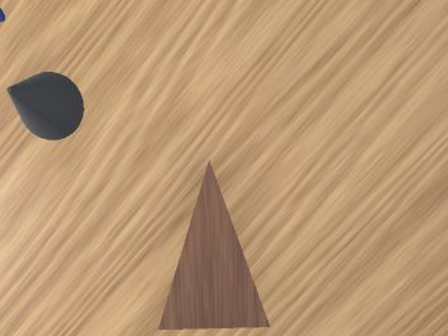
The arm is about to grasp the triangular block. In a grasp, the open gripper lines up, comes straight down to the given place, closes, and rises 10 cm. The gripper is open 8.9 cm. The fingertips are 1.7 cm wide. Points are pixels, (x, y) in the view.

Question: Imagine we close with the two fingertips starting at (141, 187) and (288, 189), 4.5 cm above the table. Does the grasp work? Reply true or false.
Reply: false
